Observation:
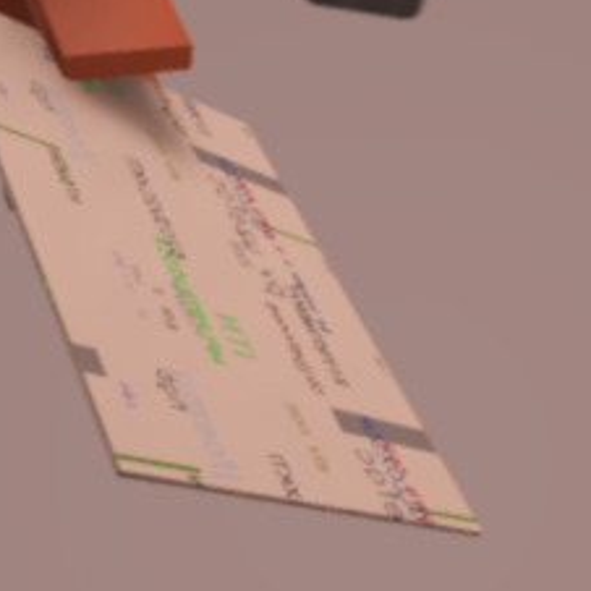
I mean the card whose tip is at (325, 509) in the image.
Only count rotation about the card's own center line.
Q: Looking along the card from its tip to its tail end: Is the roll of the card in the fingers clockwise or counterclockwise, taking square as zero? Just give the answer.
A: clockwise
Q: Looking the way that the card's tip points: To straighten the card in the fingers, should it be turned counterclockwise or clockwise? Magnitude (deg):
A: 30 deg clockwise
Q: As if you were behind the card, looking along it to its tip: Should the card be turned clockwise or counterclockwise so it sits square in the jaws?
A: clockwise
